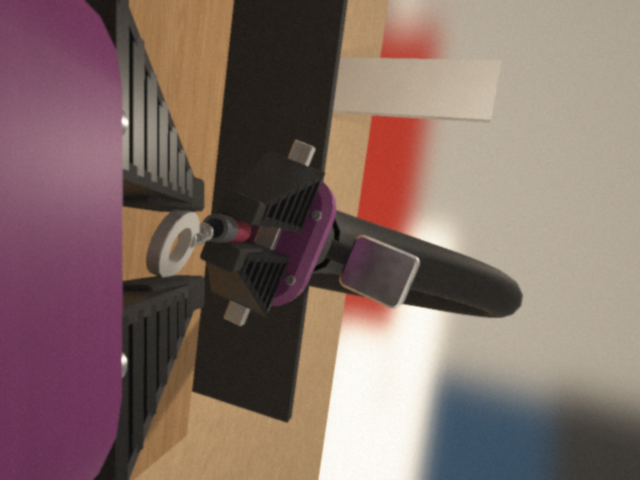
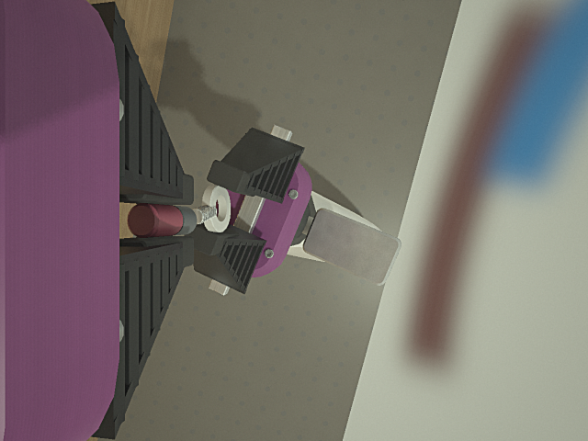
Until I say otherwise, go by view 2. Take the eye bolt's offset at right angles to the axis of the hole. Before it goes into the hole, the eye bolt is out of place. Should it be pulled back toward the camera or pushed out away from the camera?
Pushed out

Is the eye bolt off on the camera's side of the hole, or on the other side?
the camera's side

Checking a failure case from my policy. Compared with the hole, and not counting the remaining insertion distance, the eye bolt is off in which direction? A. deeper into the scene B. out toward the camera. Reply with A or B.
B

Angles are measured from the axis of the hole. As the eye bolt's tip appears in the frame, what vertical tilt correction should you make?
Tip tilted up

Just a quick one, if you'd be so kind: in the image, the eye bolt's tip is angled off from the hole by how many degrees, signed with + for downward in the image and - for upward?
+11°

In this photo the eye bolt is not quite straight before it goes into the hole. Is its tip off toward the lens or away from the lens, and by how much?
Away from the lens, 3°

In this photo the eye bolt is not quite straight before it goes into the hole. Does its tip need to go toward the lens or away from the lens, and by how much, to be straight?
Toward the lens, 3°

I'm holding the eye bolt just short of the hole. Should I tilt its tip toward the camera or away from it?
Toward the camera.

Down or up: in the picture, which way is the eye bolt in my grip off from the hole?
up

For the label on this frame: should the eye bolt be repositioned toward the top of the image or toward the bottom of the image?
Bottom
